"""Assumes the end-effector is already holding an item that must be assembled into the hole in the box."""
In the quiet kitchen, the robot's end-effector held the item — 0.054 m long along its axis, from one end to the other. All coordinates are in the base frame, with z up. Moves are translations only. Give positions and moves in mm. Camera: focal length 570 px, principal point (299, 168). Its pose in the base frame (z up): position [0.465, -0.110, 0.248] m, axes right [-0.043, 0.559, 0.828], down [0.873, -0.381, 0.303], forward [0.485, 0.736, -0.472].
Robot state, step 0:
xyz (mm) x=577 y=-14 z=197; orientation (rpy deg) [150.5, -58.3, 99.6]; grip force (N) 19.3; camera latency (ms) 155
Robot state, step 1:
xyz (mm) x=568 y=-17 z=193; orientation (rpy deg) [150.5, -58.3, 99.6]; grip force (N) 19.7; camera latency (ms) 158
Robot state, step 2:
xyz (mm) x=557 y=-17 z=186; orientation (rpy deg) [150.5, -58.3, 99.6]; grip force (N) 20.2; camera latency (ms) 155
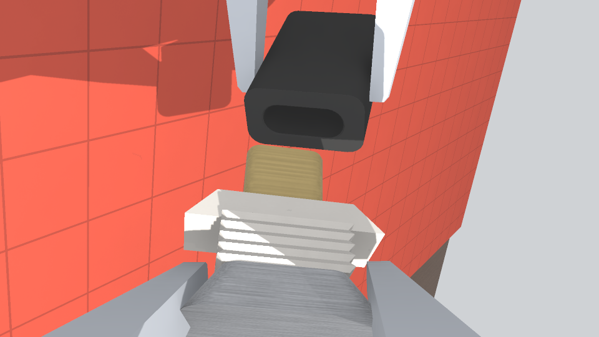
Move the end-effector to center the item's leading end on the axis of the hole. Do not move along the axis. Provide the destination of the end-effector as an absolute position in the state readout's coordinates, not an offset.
x=555 y=-17 z=188

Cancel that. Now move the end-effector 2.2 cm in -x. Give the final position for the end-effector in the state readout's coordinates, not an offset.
x=535 y=-17 z=186

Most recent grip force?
20.2 N
